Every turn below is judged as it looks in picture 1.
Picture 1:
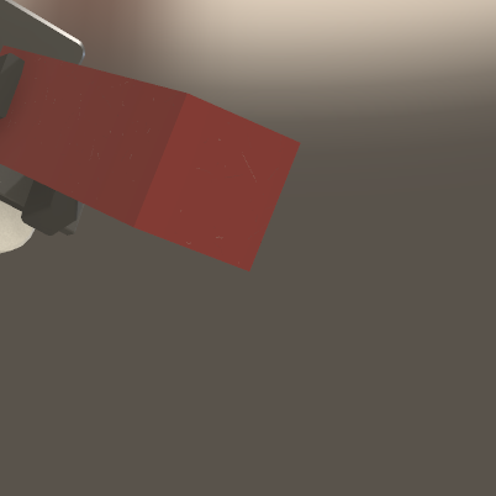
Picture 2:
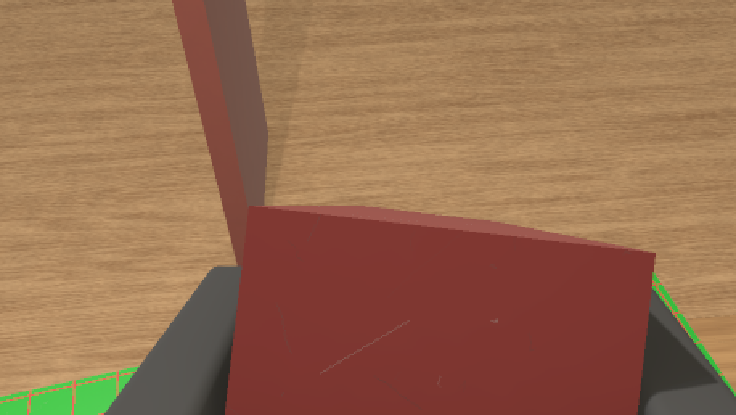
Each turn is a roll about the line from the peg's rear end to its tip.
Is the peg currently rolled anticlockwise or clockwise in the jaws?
Anticlockwise
